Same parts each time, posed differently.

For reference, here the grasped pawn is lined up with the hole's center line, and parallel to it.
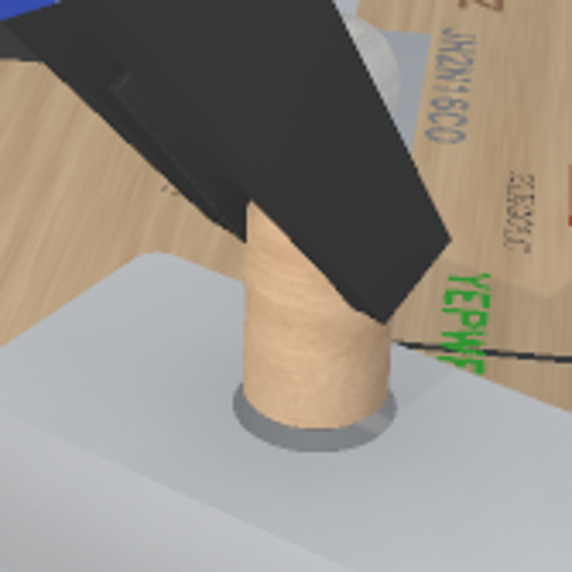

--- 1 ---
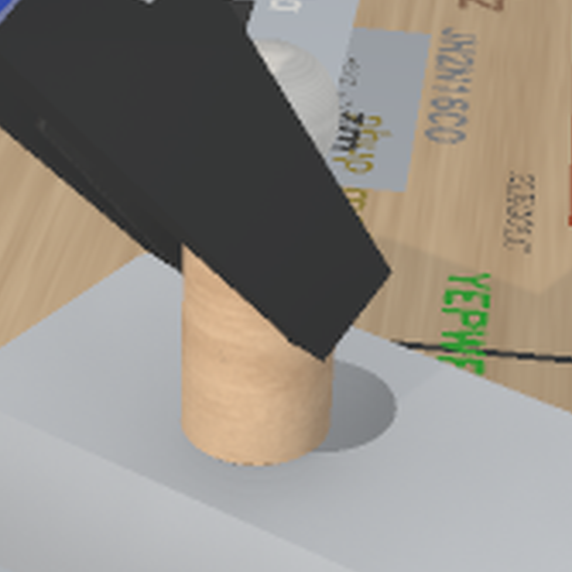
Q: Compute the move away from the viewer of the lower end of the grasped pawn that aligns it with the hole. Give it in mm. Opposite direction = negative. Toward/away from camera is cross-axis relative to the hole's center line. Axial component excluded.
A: 7.5
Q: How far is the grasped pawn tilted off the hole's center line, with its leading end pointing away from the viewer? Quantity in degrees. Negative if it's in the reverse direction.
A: 0

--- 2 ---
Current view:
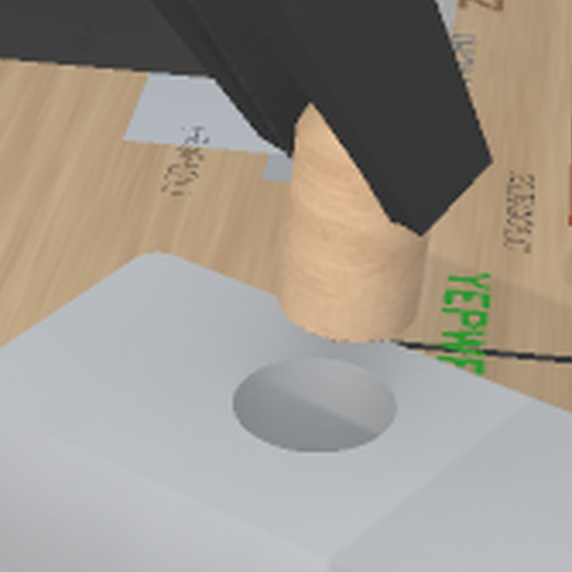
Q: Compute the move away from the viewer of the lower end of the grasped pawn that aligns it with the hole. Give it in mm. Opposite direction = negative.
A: -14.0
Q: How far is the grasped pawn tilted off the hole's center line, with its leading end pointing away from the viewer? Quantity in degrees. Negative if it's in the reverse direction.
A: 1

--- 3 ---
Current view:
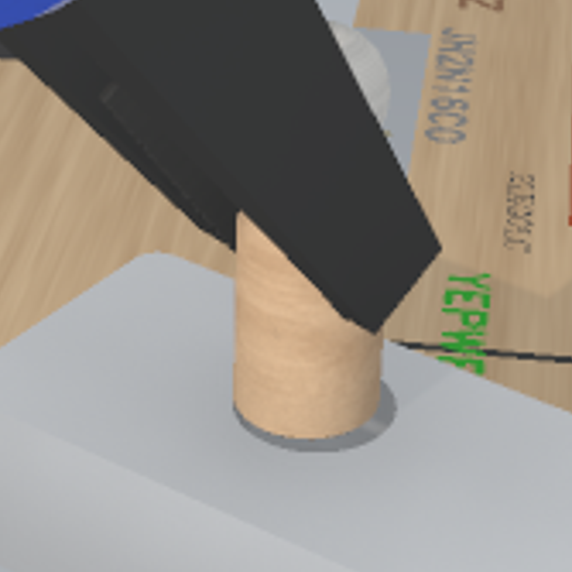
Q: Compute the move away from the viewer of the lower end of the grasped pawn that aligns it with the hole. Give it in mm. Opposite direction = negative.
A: 1.5
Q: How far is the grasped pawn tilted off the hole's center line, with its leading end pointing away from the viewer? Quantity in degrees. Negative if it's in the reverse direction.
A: 0

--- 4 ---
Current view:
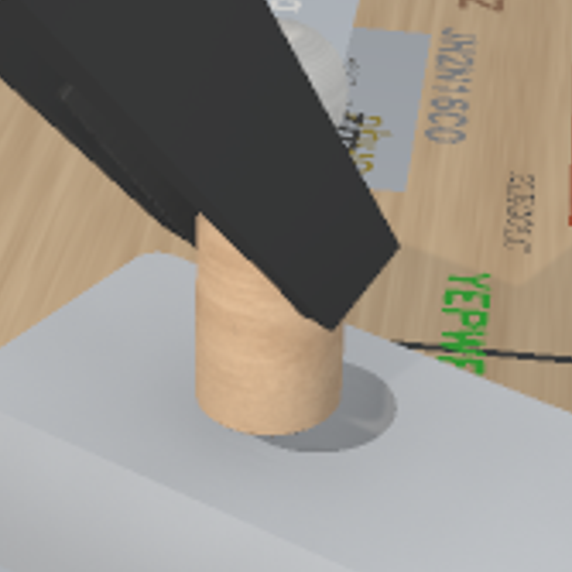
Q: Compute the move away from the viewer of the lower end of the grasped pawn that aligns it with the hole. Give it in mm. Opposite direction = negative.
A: -0.4
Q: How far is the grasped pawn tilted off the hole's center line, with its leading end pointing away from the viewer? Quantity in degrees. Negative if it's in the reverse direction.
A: 0

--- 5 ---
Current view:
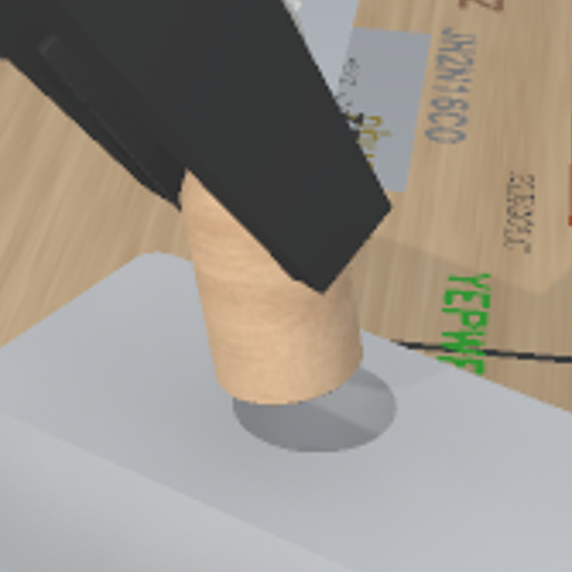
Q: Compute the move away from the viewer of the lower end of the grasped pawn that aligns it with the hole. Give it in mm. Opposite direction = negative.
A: 3.3
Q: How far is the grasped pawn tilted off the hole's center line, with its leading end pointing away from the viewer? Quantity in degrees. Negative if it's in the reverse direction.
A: -1

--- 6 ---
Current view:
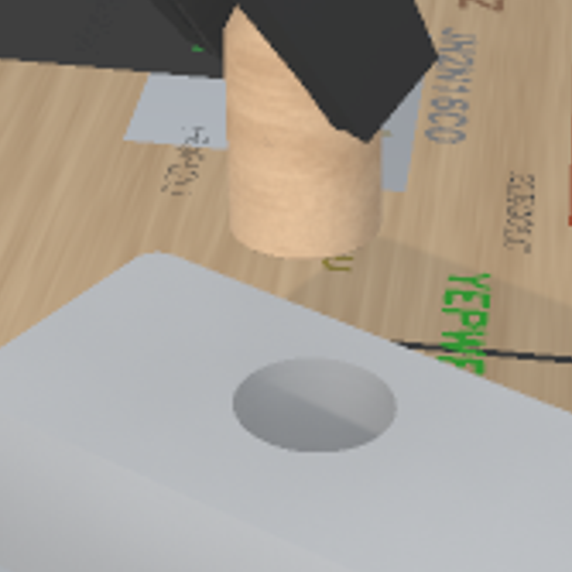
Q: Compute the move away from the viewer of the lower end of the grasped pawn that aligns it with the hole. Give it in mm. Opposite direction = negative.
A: -2.5
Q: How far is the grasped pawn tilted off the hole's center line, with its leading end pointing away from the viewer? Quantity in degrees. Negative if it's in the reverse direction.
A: -2

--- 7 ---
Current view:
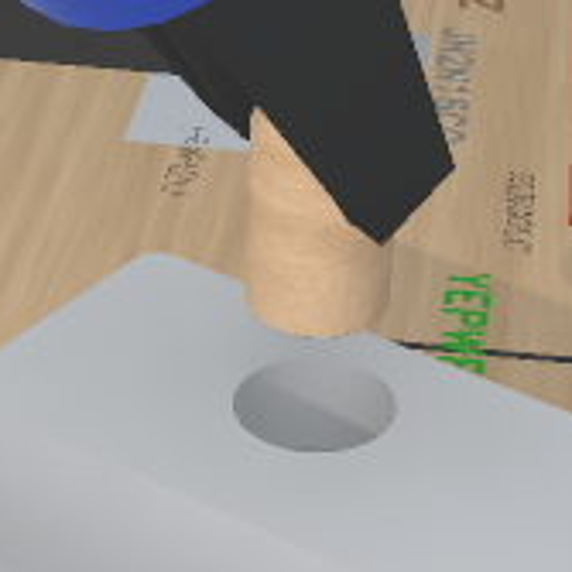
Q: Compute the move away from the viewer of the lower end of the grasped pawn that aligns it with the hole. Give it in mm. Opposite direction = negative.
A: -9.2
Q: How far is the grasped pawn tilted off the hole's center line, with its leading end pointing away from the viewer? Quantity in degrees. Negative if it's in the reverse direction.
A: 0
